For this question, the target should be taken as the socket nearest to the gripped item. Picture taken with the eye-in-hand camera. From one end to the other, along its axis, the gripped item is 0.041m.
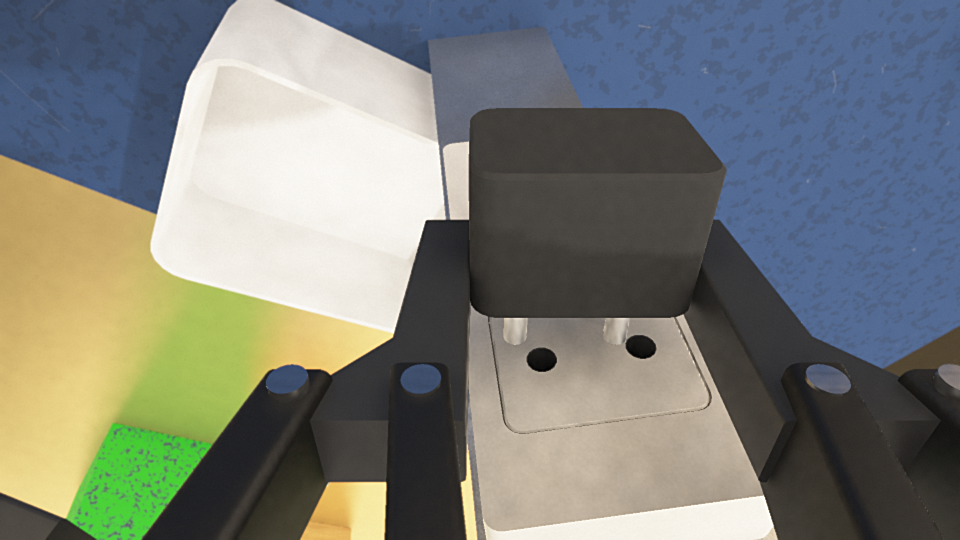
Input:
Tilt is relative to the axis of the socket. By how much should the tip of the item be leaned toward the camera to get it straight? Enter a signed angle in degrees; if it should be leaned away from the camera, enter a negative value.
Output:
-10°

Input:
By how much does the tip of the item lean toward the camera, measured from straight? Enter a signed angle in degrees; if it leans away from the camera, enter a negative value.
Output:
10°

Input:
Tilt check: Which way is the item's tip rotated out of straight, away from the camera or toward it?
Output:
The tip is rotated 10° toward the camera.

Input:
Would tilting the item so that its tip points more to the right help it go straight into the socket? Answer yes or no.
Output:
yes

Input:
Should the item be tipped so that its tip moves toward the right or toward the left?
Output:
Its tip should move toward the right.

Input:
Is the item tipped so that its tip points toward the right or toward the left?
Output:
Its tip points toward the left.

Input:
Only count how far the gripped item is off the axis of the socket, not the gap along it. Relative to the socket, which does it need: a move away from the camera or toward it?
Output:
toward

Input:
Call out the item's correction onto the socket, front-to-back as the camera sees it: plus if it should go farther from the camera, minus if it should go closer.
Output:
-1.9 mm

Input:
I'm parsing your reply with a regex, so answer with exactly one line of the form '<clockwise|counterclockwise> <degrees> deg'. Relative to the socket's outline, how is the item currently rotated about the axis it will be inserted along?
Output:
clockwise 6 deg

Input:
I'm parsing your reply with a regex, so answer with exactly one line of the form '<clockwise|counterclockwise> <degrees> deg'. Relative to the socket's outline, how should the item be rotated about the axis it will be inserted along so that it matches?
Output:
counterclockwise 6 deg

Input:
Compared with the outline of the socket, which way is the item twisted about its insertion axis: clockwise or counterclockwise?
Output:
It's twisted clockwise.

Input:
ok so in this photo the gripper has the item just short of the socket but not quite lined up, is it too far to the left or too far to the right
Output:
too far to the left

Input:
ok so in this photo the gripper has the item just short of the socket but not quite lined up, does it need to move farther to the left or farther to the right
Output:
farther to the right
